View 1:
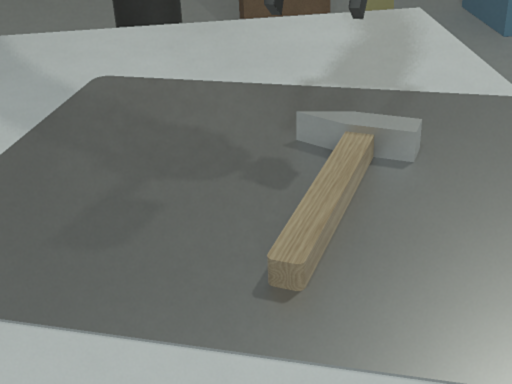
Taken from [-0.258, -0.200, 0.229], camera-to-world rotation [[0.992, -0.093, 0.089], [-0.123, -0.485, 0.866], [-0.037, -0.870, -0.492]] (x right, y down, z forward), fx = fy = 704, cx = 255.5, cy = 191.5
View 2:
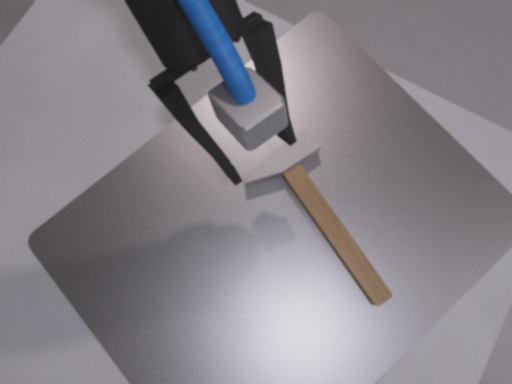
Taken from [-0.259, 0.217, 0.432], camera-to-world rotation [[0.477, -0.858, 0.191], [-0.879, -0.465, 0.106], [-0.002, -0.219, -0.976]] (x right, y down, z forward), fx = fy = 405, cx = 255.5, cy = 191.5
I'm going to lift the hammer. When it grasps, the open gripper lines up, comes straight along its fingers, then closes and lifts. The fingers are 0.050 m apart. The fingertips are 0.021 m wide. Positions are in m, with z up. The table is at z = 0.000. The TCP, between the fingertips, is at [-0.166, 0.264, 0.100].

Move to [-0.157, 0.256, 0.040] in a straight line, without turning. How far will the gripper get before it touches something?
All the way
